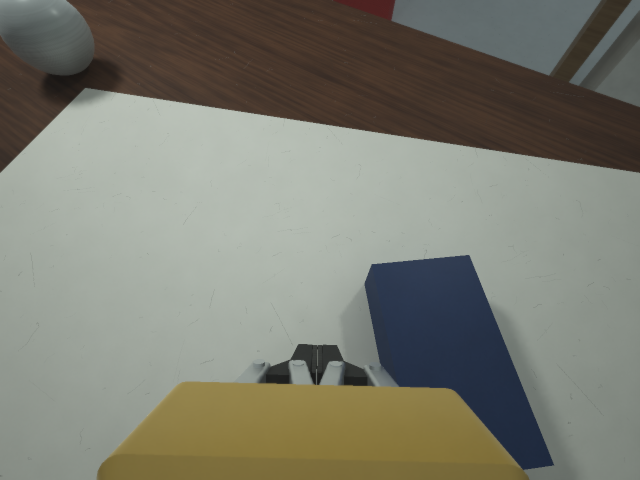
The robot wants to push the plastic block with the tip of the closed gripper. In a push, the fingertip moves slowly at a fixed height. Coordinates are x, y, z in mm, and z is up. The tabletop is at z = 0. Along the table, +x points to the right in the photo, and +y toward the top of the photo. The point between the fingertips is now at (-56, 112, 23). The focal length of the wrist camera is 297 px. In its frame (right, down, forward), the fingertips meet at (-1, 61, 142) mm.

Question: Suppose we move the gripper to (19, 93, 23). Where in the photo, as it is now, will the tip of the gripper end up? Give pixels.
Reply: (483, 413)

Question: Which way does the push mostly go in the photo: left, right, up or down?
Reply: right

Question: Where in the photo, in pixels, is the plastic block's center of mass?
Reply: (438, 354)

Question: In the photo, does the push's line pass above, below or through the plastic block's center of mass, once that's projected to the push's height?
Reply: Below it

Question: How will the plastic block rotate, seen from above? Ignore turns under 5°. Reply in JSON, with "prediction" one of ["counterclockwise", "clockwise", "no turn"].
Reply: {"prediction": "counterclockwise"}

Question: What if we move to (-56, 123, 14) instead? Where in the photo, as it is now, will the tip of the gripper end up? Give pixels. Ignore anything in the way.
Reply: (317, 347)

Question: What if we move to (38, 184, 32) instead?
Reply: (480, 231)

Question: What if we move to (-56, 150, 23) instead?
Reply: (317, 292)

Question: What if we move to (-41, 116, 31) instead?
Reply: (348, 355)

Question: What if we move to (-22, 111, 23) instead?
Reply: (387, 370)

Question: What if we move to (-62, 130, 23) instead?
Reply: (304, 328)

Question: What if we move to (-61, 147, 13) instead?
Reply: (308, 302)
